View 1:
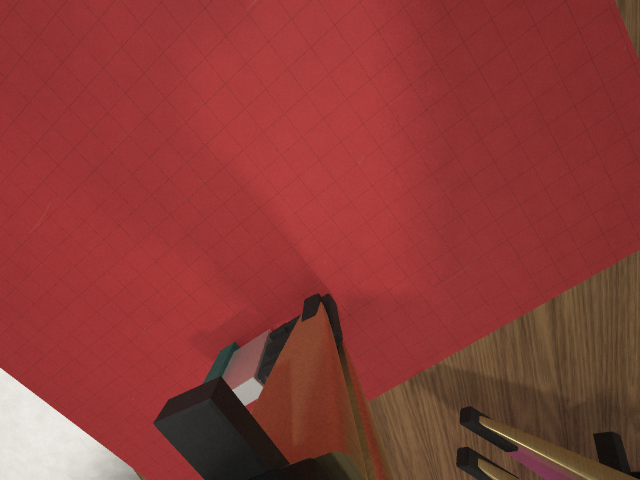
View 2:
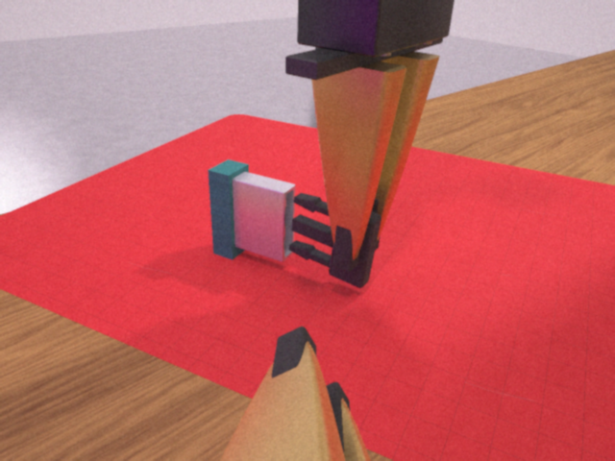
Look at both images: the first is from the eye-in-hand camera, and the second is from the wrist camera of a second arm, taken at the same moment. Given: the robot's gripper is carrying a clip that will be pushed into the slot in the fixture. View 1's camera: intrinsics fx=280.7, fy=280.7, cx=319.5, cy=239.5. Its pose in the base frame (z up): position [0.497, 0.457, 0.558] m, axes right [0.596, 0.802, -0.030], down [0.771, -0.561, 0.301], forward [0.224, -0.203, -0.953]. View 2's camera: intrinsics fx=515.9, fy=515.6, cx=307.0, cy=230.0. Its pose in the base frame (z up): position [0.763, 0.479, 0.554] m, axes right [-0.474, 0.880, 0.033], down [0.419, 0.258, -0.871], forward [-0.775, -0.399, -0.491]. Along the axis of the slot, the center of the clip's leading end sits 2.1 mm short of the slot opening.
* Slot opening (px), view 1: (269, 356)
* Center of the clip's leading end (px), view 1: (269, 353)
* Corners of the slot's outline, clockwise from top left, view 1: (271, 332), (279, 340), (266, 387), (256, 377)
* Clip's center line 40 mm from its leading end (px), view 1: (330, 316)
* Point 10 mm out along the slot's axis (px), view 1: (283, 348)
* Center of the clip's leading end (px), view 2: (294, 222)
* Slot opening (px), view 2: (289, 224)
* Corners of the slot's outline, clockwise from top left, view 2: (285, 194), (293, 188), (292, 251), (284, 258)
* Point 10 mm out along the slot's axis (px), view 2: (306, 229)
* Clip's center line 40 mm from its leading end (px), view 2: (365, 251)
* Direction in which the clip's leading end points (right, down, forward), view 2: [-0.84, -0.35, 0.41]
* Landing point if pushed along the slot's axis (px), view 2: (291, 220)
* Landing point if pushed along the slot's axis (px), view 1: (266, 355)
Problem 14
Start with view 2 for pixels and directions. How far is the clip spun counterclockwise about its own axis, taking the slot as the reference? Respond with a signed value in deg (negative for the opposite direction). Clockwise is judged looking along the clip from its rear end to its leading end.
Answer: 0.0
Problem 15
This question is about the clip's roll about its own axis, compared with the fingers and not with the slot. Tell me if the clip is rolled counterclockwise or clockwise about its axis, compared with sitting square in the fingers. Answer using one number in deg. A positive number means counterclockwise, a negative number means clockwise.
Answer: -0.5
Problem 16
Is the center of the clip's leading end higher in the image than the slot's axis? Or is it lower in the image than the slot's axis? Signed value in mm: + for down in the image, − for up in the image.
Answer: -2
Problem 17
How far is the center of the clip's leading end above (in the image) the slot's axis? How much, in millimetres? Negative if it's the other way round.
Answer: 2
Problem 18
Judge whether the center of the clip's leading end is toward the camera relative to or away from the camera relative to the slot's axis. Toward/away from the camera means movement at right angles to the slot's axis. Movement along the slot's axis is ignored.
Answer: Away
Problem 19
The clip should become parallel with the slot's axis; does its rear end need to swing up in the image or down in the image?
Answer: Up
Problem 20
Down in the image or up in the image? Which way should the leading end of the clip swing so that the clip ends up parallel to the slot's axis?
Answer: Down
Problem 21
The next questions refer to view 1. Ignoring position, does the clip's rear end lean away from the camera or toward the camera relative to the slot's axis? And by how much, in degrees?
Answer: Away, 5.6°
